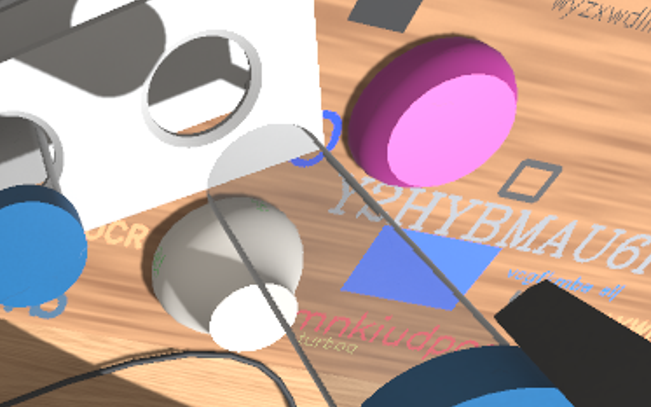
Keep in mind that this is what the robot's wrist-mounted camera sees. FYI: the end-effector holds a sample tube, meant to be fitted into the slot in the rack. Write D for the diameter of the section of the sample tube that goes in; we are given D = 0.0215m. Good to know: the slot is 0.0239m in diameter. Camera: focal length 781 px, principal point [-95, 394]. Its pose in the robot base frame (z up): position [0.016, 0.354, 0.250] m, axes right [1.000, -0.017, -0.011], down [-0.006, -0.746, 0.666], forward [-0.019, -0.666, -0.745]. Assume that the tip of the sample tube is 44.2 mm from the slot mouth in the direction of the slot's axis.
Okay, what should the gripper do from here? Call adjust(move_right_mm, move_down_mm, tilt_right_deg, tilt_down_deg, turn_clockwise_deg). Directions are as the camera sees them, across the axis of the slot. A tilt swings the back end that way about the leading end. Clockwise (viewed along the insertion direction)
adjust(0.2, 0.6, 0, 0, 0)
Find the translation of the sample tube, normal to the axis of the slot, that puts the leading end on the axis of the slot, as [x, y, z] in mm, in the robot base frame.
[0.2, -0.6, 0.0]
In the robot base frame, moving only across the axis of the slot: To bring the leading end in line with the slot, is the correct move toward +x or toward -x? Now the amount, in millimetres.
+x, 0.2 mm
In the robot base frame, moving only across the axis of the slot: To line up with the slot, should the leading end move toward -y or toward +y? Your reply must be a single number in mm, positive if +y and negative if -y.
-0.6
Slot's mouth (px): [201, 91]
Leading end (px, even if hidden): [262, 175]
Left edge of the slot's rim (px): [150, 91]
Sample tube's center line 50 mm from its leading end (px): [378, 330]
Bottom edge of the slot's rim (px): [188, 140]
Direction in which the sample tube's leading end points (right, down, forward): [0.01, -0.66, 0.75]
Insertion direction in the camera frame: [0.01, -0.67, 0.75]
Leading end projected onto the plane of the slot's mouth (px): [200, 89]
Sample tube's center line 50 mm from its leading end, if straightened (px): [375, 332]
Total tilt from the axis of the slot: 0°
